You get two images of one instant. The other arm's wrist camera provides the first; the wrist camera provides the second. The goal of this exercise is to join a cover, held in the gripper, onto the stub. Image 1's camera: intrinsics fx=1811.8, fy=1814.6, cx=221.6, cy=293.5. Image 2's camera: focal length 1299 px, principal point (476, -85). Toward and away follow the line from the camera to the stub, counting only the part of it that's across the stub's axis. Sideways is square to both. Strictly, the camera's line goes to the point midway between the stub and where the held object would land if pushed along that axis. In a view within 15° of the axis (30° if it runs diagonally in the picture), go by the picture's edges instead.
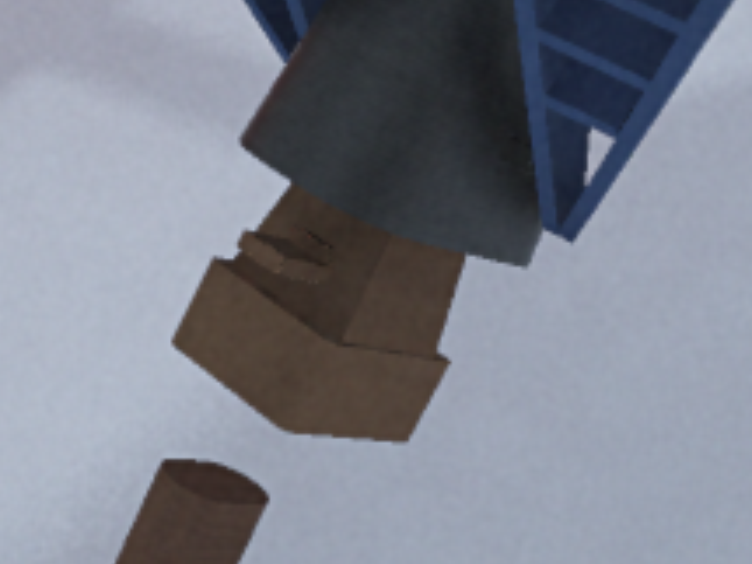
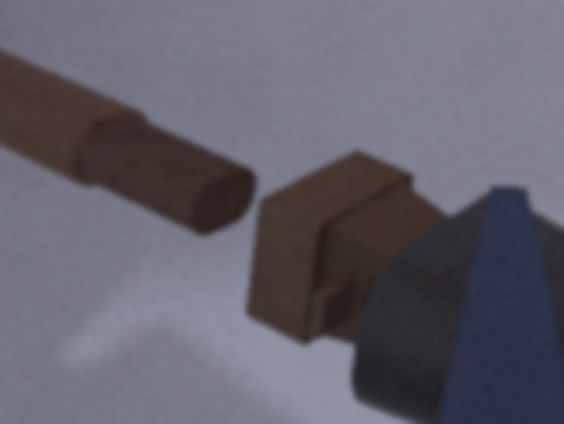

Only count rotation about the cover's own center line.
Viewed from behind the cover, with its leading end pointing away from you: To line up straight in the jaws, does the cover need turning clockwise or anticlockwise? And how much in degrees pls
anticlockwise, 15°
